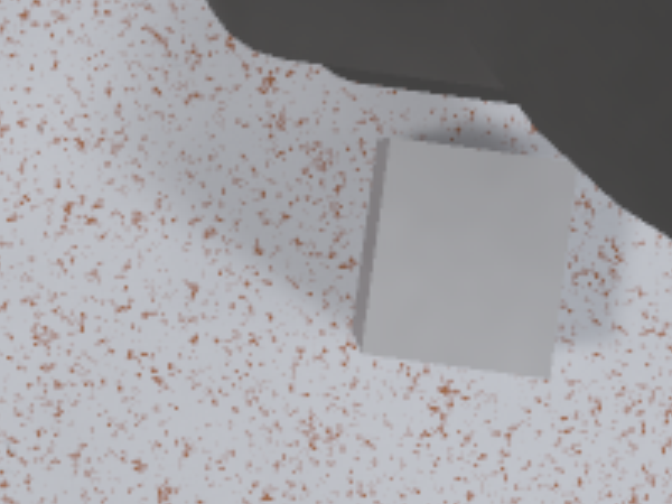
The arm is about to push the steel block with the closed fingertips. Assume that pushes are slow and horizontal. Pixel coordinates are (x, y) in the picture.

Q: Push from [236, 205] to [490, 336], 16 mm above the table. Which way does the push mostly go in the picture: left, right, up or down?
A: right

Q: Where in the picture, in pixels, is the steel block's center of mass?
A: [458, 252]

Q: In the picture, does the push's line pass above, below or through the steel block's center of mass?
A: Below it

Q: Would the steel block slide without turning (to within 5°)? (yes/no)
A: no
